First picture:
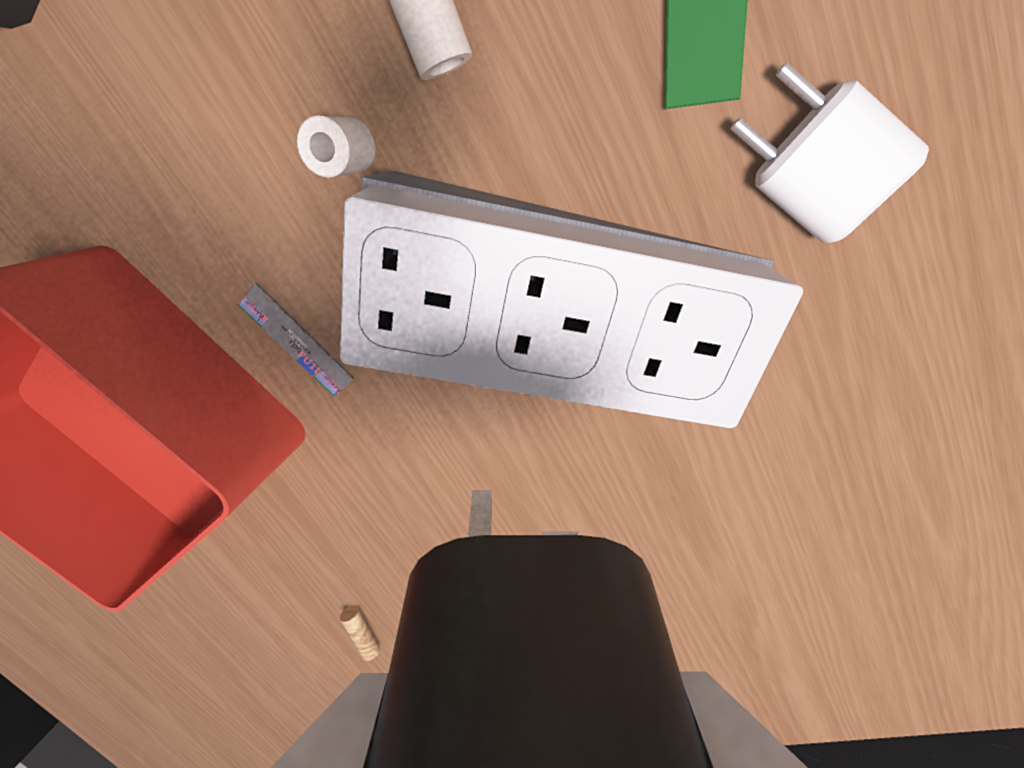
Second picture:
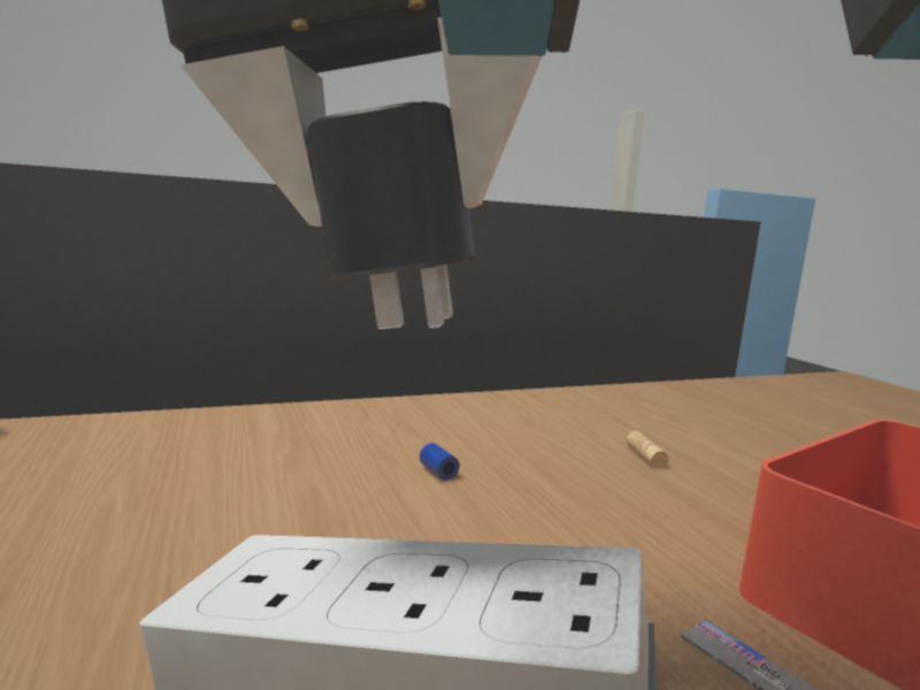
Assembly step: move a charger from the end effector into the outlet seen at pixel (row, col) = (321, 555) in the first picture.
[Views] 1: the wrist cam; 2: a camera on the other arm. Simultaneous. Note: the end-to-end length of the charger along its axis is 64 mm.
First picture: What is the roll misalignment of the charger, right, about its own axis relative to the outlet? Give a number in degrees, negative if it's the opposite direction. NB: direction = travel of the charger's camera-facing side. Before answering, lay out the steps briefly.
Across its tip, its midline runs from [475, 536] to [577, 536]
Matched to the outlet, that would run from [475, 529] to [575, 543]
So it's rolled about 11° left
Answer: -11

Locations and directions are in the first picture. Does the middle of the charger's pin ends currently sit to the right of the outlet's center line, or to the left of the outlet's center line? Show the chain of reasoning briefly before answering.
Tip at [526, 536], outlet at [555, 321]
Gap along the axis ≈ 82.0 mm
Pushed straight in, it lands at [520, 368]
Its miss has a component of 40.0 px left
Scale that way ≈ 2.78 px/mm
Offset = 40.0 / 2.78 = 14.4 mm
Answer: left

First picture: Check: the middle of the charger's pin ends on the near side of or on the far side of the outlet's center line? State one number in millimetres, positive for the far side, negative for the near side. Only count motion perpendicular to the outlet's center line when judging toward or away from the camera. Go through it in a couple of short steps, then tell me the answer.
The first picture: tip at [526, 536], outlet at [555, 321]
The second picture: tip at [413, 324], outlet at [400, 588]
Let g be the gap along the axis, d the offset away from the first picture's camera, and s the offset to the right in the first picture
s ≈ -14.4 mm
In the first picture it looks 45.6 mm out along the axis: 0.38 g + 0.92 d + 0.1 s = 45.6
In the second picture it looks 78.2 mm out along the axis: 0.87 g + 0.49 d + 0.09 s = 78.2
Solving: g = 81.5 mm, d = 17.4 mm
Answer: 17.4
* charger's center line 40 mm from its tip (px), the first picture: [533, 732]
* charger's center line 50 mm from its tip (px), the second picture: [391, 168]
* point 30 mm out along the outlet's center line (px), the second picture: [387, 500]
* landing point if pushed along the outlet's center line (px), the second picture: [445, 556]

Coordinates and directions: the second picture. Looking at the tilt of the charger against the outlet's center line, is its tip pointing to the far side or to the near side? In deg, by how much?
0 degrees

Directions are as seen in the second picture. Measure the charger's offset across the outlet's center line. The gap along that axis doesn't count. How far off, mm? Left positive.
-16.4 mm

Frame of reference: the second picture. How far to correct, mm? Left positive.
16.4 mm
